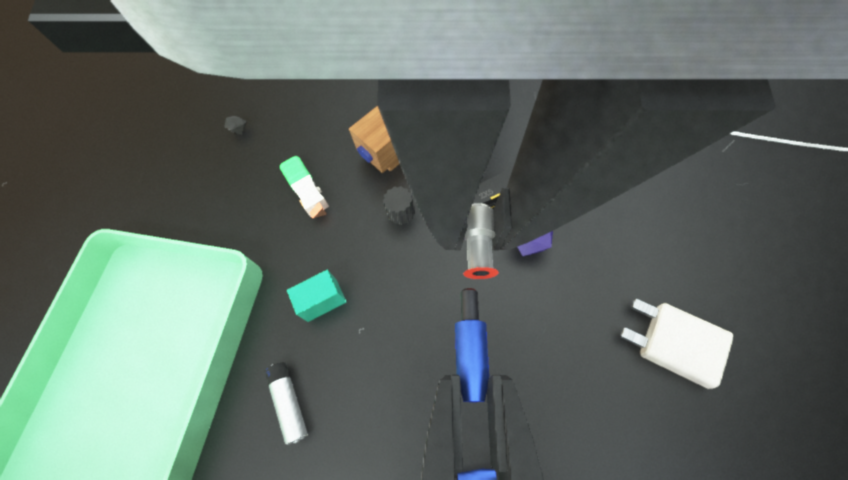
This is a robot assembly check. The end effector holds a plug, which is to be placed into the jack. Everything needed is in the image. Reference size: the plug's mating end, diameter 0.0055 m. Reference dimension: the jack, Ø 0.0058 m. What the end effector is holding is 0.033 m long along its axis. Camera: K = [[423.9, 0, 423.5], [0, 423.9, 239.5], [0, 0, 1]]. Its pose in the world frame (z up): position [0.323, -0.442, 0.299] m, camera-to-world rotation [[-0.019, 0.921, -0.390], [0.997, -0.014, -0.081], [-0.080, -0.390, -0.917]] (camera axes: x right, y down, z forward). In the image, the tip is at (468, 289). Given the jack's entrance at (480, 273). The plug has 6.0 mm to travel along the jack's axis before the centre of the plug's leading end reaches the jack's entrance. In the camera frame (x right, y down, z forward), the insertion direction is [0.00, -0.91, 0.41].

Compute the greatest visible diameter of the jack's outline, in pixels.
18
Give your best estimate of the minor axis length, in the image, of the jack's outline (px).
6
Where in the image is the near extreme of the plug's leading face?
(468, 288)
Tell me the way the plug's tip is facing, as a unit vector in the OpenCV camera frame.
[0.00, -0.91, 0.41]
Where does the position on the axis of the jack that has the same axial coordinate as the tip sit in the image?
(481, 290)
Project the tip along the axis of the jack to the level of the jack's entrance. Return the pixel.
(468, 272)
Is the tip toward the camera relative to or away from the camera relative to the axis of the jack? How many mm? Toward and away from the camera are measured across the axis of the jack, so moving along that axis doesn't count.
2 mm toward
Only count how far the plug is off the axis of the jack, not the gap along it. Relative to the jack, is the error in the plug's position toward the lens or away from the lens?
Toward the lens
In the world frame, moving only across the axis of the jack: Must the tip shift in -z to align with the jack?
yes
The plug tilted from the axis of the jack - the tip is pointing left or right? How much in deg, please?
0.0°
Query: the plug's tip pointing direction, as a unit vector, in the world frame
[-1.00, -0.02, -0.02]
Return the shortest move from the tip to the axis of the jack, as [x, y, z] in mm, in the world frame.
[-0.1, 4.2, -1.5]
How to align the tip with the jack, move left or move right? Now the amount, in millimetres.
4 mm right
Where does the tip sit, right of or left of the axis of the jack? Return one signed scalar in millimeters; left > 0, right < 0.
+4
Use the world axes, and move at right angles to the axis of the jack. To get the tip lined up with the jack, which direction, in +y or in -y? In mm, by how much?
4 mm +y
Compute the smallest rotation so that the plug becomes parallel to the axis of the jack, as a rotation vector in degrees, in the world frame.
[0, 0, 0]
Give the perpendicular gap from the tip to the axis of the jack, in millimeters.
4
